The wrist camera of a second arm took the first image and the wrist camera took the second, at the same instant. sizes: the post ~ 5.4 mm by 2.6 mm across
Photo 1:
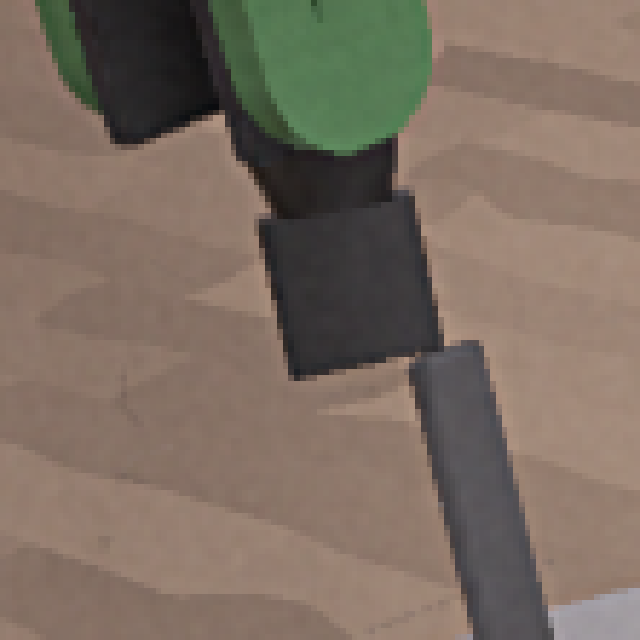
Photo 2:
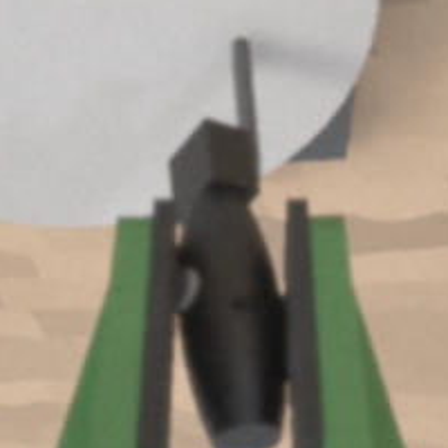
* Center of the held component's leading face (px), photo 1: [367, 358]
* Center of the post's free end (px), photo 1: [443, 351]
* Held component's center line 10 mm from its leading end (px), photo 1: [333, 198]
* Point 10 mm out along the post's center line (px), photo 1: [406, 201]
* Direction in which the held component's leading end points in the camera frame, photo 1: [0.18, 0.97, 0.17]
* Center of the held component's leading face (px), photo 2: [208, 145]
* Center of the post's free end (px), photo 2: [251, 173]
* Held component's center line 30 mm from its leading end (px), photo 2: [237, 364]
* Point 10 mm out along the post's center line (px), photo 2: [256, 234]
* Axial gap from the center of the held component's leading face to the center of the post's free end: 3 mm
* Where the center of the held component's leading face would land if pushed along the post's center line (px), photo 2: [207, 129]
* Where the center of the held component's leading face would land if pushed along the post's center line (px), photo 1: [378, 401]
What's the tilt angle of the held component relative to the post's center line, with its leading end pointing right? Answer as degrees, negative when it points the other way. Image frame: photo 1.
-1.7
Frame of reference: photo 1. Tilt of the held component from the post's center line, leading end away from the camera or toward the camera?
Toward
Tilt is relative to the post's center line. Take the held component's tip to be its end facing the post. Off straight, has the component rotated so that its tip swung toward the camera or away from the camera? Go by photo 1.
Toward the camera
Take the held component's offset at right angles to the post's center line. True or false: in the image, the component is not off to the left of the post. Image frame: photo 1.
False
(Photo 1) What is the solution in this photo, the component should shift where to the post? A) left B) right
B
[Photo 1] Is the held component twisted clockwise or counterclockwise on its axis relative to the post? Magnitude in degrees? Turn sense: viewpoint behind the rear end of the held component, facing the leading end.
Clockwise, 31.3 degrees
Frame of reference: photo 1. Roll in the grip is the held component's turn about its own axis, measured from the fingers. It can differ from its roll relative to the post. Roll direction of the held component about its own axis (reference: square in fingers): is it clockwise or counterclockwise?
Clockwise
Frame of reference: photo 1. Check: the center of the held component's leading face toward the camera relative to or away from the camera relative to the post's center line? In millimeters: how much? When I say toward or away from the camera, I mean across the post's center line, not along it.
Toward, 9 mm
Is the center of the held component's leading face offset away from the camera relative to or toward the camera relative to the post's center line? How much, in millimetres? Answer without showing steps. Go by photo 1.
Toward, 9 mm
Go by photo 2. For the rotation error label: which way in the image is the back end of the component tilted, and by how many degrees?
Right, 3.3°
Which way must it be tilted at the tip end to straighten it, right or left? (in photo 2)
right
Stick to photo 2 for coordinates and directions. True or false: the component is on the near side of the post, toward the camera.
True
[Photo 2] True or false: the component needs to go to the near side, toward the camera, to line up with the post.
False
